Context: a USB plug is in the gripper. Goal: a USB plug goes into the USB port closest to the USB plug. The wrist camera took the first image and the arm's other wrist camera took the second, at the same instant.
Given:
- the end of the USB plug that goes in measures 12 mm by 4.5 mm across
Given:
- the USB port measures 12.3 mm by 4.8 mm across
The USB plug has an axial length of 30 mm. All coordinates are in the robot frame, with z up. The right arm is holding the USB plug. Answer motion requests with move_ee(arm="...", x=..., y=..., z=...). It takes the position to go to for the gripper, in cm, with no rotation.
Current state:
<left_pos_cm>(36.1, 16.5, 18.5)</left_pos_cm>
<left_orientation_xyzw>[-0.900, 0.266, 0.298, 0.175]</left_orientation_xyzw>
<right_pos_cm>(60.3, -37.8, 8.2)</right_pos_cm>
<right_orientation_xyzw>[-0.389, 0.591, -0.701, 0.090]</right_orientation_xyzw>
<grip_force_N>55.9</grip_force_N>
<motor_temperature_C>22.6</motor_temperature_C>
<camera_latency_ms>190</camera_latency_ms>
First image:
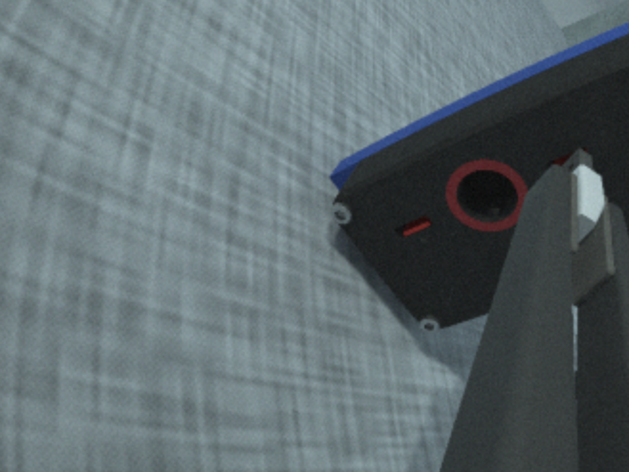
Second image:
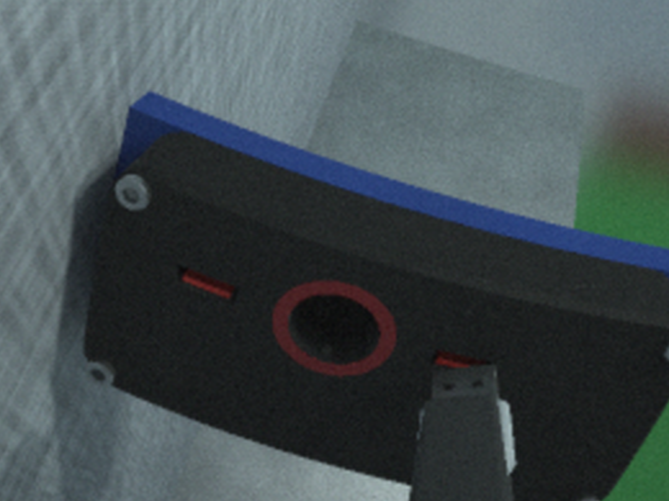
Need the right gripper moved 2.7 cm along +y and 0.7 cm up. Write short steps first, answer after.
Now at (60.3, -37.8, 8.2)
Move by (0.0, 2.7, 0.7)
x: 60.3 + 0.0 = 60.3
y: -37.8 + 2.7 = -35.1
z: 8.2 + 0.7 = 8.9
Answer: move_ee(arm="right", x=60.3, y=-35.1, z=8.9)
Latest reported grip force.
55.9 N
